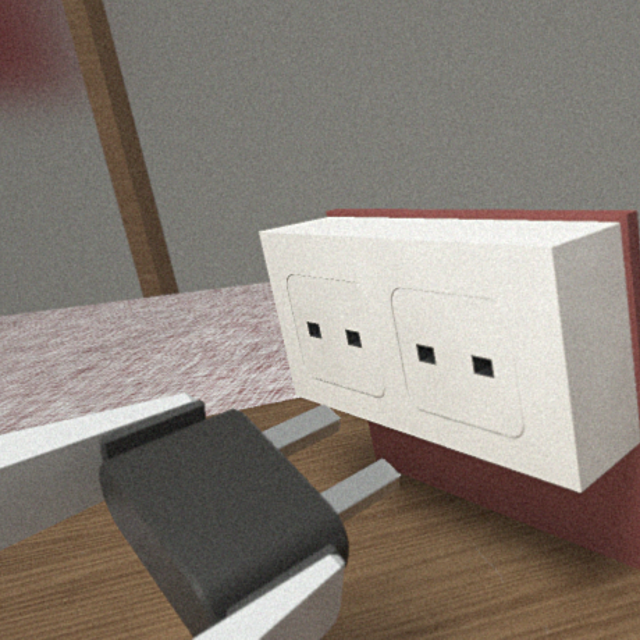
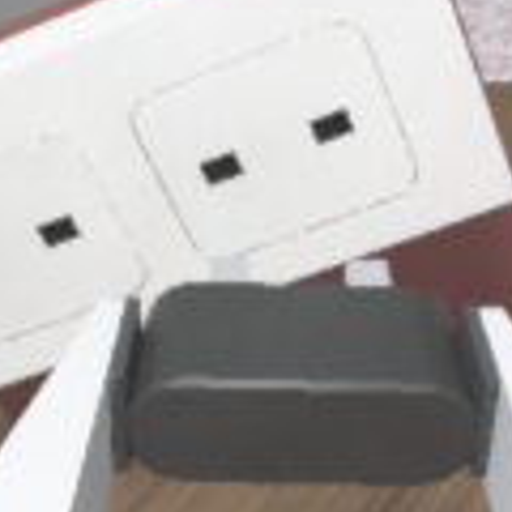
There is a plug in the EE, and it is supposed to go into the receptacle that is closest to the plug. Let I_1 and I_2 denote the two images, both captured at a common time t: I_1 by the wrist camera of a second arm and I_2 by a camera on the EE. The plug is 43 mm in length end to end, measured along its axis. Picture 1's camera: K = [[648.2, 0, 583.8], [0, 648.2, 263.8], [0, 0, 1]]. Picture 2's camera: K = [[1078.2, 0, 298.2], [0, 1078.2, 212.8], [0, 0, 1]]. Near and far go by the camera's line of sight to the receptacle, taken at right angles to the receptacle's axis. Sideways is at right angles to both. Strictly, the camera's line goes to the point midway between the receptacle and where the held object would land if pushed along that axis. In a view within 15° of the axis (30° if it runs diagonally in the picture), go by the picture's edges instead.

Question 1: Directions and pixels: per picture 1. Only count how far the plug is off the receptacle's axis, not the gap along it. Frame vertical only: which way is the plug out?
Toward the bottom

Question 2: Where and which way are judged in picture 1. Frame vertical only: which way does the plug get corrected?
Toward the top

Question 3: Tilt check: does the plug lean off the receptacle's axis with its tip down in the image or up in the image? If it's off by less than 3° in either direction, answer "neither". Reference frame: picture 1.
neither

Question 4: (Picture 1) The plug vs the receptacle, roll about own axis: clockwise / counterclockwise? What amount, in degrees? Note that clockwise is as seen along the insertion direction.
24.5° clockwise

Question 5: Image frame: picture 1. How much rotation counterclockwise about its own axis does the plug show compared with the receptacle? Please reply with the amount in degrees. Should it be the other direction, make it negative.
-24.5

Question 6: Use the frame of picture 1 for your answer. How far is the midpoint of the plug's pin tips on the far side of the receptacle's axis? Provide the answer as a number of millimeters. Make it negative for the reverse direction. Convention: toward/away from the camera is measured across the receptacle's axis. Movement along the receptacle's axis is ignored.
3.8

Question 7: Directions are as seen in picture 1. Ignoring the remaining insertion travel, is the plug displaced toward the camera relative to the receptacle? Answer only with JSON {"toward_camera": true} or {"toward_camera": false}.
{"toward_camera": false}
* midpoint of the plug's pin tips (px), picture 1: (361, 443)
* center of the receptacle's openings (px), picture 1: (453, 360)
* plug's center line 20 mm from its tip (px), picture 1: (277, 488)
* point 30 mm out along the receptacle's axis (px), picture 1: (353, 408)
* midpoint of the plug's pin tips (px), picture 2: (298, 267)
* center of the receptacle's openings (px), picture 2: (276, 147)
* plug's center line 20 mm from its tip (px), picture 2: (300, 335)
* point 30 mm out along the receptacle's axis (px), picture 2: (275, 223)
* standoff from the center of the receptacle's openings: 29.8 mm
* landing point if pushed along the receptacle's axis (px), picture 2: (295, 187)
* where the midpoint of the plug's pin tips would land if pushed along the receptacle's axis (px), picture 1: (459, 392)
